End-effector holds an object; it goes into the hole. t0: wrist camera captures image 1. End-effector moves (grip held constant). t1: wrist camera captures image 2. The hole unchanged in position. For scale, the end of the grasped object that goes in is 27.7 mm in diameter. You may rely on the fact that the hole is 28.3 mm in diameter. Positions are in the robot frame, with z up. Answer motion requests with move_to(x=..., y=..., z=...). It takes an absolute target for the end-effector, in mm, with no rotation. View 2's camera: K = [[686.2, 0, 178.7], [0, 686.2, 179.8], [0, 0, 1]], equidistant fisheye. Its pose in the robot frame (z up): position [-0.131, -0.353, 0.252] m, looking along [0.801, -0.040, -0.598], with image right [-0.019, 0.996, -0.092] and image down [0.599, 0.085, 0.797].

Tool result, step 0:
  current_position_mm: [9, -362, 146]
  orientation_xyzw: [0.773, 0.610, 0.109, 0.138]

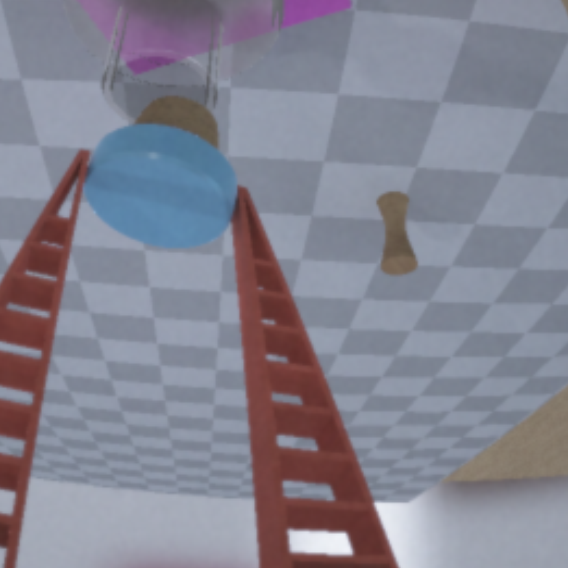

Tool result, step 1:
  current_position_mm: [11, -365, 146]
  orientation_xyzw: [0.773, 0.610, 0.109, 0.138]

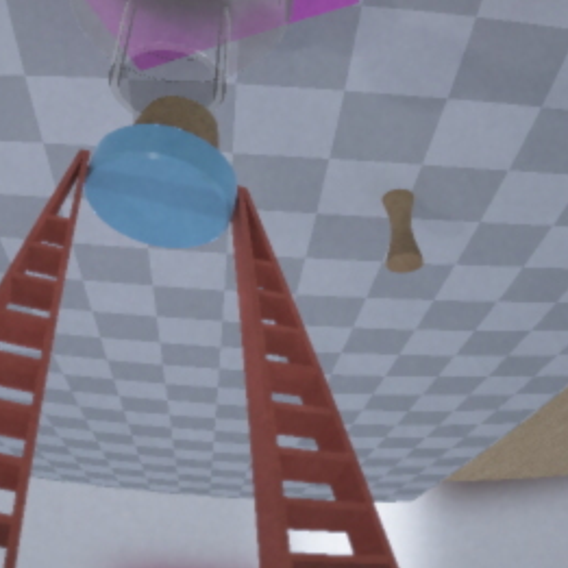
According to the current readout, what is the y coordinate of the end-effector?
-365
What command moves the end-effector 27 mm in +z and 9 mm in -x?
move_to(x=2, y=-365, z=173)
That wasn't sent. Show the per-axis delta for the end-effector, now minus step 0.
[2, -3, 0]
